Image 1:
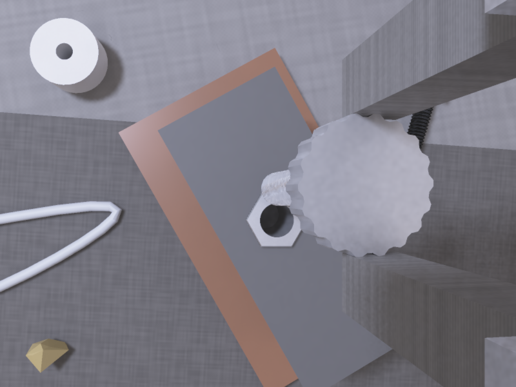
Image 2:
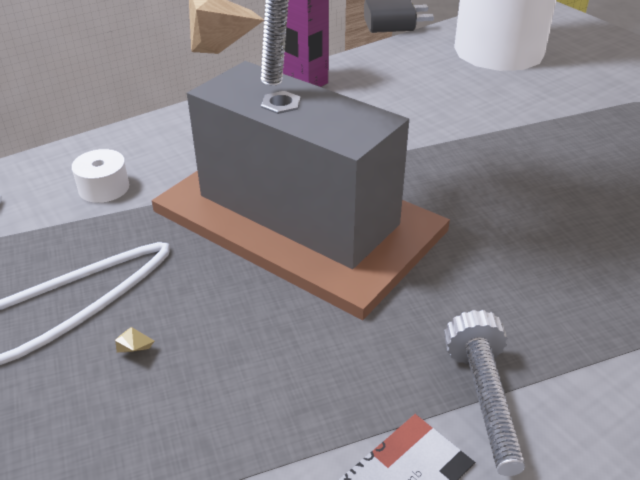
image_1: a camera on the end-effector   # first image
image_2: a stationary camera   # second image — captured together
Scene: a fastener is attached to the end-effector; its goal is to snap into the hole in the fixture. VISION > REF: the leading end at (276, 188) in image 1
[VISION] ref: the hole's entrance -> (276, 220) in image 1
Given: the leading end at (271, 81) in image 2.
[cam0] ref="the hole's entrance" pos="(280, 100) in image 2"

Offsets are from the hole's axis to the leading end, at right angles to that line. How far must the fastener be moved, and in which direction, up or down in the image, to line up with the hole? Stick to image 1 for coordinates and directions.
11.6 mm down
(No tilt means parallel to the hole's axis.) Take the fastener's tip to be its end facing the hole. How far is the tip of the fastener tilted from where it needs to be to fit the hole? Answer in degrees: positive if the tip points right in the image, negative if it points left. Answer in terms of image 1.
-7°
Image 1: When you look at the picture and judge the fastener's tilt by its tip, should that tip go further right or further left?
The tip should go further right.
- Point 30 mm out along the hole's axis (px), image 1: (288, 225)
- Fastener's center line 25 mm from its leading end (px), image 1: (296, 188)
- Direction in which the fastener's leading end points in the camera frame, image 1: [-0.20, 0.00, 0.98]
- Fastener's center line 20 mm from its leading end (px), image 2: (273, 46)
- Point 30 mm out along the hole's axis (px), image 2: (278, 48)
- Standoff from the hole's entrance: 6.1 mm
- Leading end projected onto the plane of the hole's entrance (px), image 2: (271, 91)
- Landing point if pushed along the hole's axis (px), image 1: (274, 188)
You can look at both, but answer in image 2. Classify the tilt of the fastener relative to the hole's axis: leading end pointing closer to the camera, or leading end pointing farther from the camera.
Closer
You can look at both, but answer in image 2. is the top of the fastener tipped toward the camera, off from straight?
no
